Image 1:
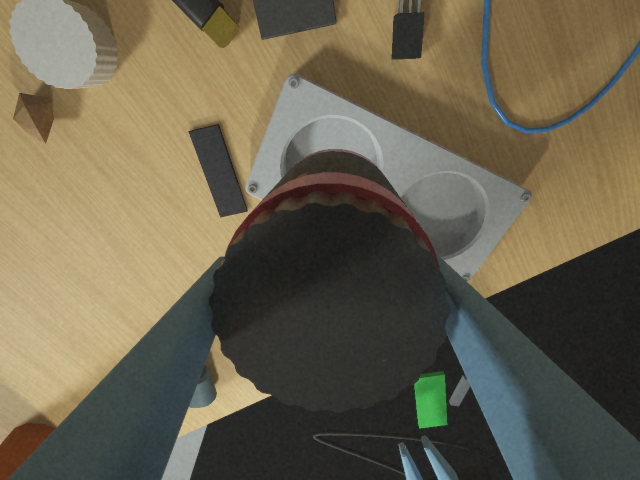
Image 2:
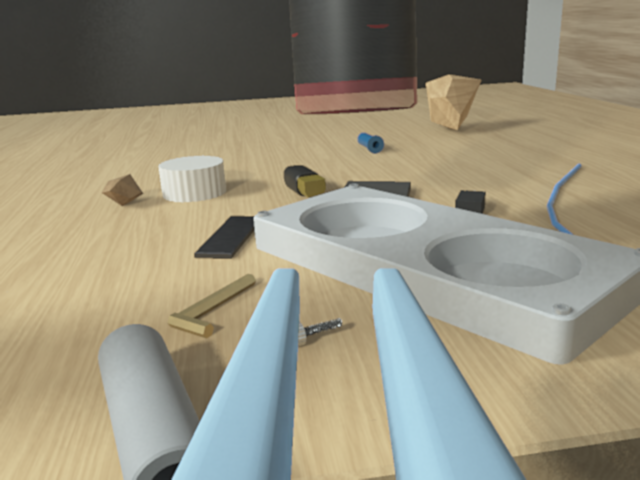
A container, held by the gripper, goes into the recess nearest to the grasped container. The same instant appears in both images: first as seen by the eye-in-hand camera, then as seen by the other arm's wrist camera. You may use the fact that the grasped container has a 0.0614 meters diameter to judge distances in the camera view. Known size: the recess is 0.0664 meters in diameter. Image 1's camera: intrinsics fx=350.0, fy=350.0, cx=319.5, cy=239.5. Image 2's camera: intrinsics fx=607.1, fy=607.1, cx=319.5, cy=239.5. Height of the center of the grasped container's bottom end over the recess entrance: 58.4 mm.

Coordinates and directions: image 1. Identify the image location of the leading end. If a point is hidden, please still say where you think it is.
[334, 207]
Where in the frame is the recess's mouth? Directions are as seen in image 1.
[331, 169]
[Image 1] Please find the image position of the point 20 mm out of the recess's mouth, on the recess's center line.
[332, 177]
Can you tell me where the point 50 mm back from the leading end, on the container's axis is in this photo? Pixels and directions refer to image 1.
[332, 238]
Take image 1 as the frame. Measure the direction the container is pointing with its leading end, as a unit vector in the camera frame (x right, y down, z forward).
[0.06, -0.34, 0.94]
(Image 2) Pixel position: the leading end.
[356, 110]
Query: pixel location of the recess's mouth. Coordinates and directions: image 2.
[362, 215]
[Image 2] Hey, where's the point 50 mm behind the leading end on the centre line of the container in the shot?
[352, 6]
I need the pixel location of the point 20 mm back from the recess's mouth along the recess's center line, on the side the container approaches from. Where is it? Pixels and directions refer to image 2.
[362, 180]
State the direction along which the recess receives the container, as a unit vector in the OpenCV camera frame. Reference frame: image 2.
[0.04, 0.94, 0.35]
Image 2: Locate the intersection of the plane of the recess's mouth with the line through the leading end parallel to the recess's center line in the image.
[359, 219]
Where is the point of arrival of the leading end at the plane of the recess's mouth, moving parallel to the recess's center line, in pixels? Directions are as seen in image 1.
[331, 177]
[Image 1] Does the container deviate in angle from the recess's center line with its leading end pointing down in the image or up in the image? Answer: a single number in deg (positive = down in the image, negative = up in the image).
6
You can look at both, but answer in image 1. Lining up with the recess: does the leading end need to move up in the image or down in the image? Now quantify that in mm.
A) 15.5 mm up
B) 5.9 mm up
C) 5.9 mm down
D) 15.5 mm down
B
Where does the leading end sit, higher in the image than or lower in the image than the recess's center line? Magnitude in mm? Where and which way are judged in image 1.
lower, 5.9 mm
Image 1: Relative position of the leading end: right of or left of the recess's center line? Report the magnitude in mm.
left, 0.1 mm
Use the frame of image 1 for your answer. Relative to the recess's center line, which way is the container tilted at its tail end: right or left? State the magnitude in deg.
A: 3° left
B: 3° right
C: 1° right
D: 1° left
A
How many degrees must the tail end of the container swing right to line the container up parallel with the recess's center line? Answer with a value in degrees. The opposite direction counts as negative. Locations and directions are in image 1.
3
